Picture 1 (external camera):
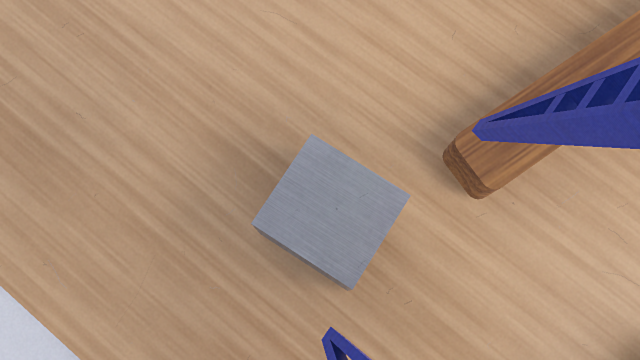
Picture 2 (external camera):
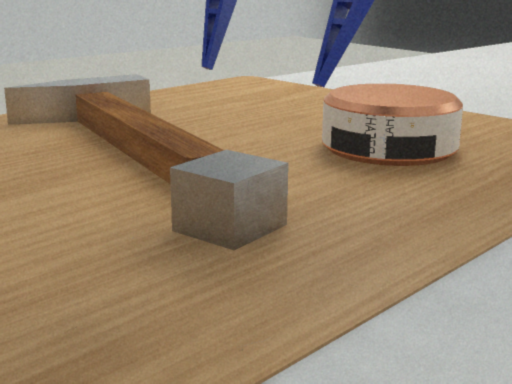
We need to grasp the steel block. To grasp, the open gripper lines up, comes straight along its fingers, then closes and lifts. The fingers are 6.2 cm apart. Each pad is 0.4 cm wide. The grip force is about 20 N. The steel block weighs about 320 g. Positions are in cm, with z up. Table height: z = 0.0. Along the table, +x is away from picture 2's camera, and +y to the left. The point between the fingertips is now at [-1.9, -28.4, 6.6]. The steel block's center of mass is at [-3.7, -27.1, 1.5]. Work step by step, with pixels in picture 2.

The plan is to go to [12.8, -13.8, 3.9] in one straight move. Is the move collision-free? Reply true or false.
Path of the gripper's tip: [258, 76] to [33, 78]
Height above the table: 6.6 cm to 3.9 cm
Nothing is in the way.
Answer: true
